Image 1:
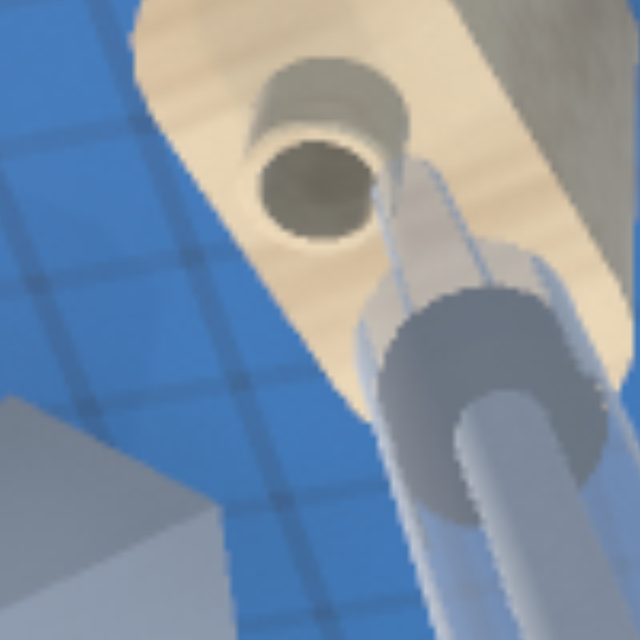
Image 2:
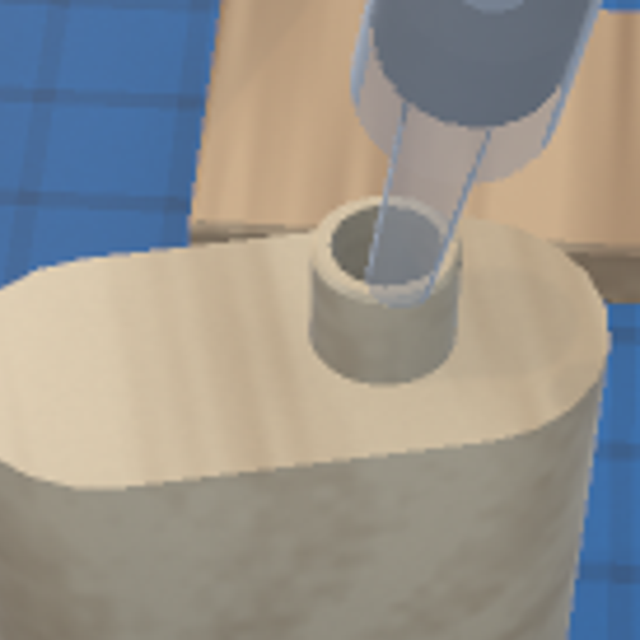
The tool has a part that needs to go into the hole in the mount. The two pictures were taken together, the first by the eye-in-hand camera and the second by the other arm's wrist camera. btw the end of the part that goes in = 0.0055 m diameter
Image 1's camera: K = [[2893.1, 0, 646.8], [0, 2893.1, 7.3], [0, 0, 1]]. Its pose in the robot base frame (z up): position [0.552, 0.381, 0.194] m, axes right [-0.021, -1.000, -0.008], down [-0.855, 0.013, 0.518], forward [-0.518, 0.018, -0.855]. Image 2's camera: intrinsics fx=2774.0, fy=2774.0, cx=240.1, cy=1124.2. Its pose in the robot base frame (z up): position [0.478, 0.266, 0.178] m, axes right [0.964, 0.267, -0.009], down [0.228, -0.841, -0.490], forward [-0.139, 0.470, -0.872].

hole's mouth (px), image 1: [318, 191]
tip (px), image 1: [407, 189]
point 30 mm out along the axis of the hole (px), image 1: [259, 510]
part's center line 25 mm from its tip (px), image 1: [479, 374]
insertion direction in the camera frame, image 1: [0.01, -0.52, 0.86]
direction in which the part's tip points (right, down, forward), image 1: [-0.23, -0.34, 0.91]
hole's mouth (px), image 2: [386, 245]
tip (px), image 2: [399, 278]
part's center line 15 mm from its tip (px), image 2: [438, 147]
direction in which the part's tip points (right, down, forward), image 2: [-0.10, 0.23, 0.97]
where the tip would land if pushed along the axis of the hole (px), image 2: [397, 314]
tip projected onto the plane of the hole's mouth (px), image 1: [411, 160]
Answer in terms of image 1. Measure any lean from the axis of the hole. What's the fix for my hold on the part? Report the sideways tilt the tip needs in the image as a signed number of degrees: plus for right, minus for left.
11°
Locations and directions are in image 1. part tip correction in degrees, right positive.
11
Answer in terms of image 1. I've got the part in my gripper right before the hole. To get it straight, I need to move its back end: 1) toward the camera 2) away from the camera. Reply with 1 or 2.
2
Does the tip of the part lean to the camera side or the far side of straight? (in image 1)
It leans to the far side, by 13°.
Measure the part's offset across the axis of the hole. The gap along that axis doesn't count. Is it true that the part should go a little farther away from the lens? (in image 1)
Yes
